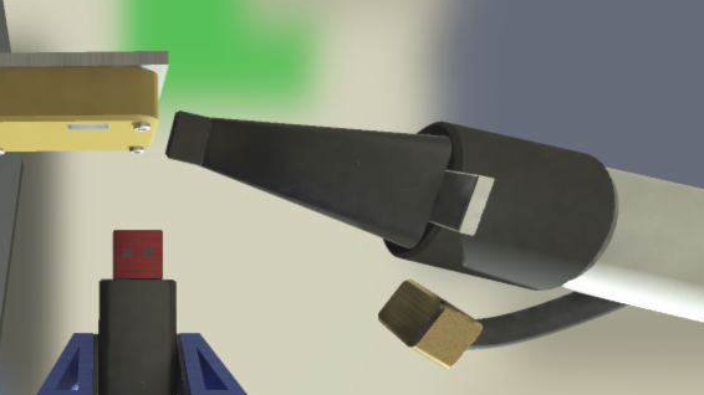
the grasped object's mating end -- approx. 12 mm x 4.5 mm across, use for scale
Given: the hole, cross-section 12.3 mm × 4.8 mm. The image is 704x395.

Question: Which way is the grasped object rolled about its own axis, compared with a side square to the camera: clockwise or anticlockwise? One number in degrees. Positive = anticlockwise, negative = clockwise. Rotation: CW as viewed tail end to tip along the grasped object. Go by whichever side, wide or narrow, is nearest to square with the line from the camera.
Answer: -3

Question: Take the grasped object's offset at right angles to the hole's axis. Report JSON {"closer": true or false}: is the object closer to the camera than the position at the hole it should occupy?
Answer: {"closer": true}

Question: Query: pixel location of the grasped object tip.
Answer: (137, 230)

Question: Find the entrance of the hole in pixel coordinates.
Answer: (88, 126)

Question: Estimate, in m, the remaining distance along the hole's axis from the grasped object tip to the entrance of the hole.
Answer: 0.036 m

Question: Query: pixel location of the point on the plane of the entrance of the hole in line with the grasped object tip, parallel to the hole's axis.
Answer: (136, 89)
